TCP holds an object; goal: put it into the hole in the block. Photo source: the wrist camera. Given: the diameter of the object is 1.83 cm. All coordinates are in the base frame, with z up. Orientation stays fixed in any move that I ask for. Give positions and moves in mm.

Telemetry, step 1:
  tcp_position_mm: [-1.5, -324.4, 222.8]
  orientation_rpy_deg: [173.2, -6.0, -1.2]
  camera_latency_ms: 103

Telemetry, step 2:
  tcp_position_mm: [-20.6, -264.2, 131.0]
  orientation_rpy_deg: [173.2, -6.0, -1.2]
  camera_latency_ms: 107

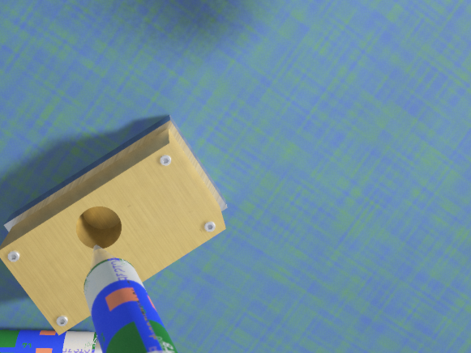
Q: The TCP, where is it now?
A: [-20.6, -264.2, 131.0]

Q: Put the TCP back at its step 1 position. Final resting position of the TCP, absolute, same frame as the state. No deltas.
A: [-1.5, -324.4, 222.8]
